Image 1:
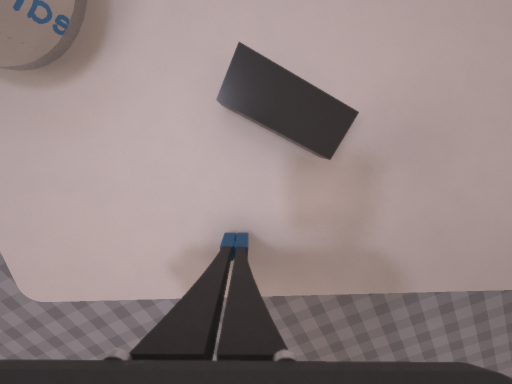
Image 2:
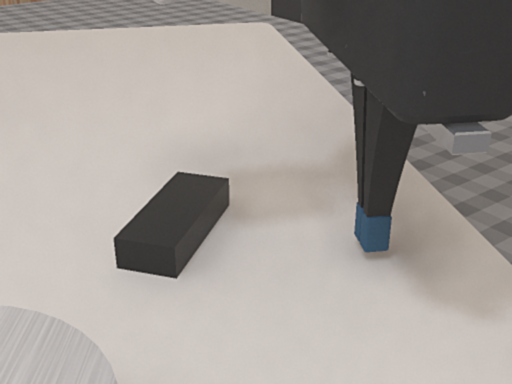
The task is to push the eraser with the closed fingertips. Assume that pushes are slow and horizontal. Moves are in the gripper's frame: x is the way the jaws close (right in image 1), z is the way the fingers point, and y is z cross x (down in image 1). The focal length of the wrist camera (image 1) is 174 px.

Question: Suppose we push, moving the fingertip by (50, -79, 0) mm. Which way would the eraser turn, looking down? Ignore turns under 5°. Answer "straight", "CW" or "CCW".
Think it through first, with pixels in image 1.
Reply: The push goes from (236, 239) to (337, 97).
In image 1, it goes mostly up.
The center of mass is at (286, 108).
The push's line passes right of the center of mass.
Pushing up, right of the center of mass, turns it counterclockwise.
Answer: CCW

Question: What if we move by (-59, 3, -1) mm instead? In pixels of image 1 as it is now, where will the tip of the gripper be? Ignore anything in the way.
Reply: (138, 242)

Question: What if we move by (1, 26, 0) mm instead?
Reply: (238, 275)

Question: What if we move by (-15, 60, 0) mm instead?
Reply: (215, 315)

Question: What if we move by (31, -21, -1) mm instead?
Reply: (290, 208)

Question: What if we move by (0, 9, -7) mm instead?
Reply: (235, 259)
